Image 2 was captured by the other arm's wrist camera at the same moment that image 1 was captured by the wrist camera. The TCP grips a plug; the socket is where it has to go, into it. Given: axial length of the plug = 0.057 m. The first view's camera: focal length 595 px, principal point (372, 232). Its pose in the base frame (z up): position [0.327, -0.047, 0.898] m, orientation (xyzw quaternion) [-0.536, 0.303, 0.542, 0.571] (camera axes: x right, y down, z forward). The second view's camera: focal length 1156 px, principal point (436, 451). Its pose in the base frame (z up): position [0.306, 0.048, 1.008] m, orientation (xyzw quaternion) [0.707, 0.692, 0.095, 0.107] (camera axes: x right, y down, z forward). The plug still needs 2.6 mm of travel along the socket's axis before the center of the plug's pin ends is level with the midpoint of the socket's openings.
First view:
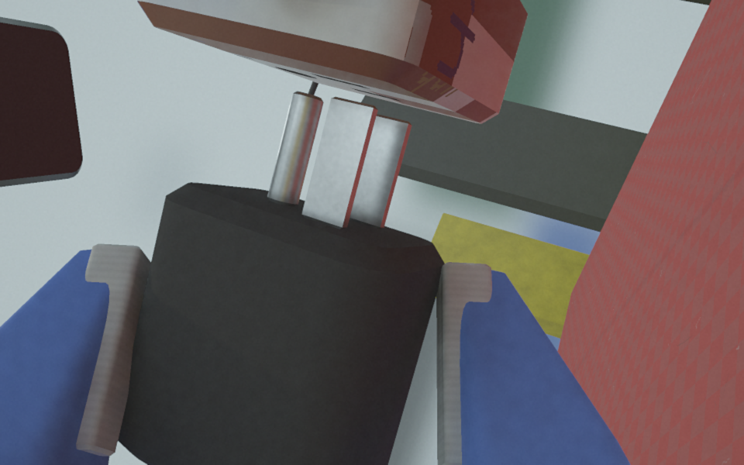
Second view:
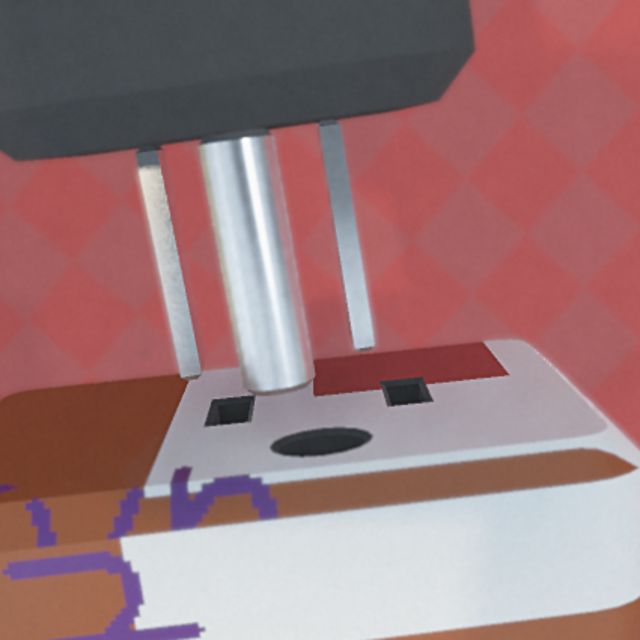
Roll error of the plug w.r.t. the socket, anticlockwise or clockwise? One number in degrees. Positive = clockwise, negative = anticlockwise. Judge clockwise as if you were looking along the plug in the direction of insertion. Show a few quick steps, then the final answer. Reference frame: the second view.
Across its tip, its midline runs from (180, 388) to (378, 355)
Matched to the socket, that would run from (180, 387) to (378, 356)
So it's rolled about 2° anticlockwise
Answer: -2

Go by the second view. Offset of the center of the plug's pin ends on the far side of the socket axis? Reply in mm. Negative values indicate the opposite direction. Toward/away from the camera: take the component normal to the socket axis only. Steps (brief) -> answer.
The second view: tip at (280, 371), socket at (319, 418)
The first view: tip at (343, 102), socket at (329, 81)
Let g be the gap along the axis, d the offset away from the second view's camera, and s the offset to the right in the second view
s ≈ -2.4 mm
In the second view it looks 3.6 mm out along the axis: 0.97 g + 0.25 d = 3.6
In the first view it looks 2.6 mm across the axis (right is positive): 0.86 d + 0.51 s = 2.6
Solving: g = 2.6 mm, d = 4.4 mm
Answer: 4.4

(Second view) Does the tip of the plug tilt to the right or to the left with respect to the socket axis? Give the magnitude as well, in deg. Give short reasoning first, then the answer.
Tip at (280, 371)
20 mm back along its center line: (227, 79)
If it were straight, that would be at (242, 77)
The difference has a component of 15.8 px to the left
At about 15.23 px/mm, that's 15.8 / 15.23 = 1.0 mm
Its rear end leans asin(1.0 / 20) = 3° that way, so its tip points to the right
Answer: 3° right

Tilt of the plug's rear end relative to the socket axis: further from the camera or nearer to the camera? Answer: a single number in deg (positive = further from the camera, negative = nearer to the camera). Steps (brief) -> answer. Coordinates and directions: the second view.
If it were straight, the plug would be seen about 78° from end-on
It's seen about 79° from end-on
Its rear end leans 79 - 78 = 1° further from the camera, so its tip points nearer to the camera
Answer: 1

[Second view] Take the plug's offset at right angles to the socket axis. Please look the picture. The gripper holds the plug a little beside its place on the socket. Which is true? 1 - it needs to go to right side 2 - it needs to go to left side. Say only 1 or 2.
1

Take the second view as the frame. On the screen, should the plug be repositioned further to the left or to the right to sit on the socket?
It should be repositioned further to the right.
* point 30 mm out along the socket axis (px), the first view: (283, 270)
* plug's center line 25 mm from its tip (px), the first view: (300, 268)
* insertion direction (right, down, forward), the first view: [0.25, -0.95, -0.18]
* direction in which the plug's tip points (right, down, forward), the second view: [0.14, 0.95, 0.28]
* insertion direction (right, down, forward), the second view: [0.08, 0.95, 0.29]
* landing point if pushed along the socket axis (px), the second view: (284, 406)
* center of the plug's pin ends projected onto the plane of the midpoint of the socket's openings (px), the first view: (347, 84)

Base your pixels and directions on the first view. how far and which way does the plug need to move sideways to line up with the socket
2.7 mm left
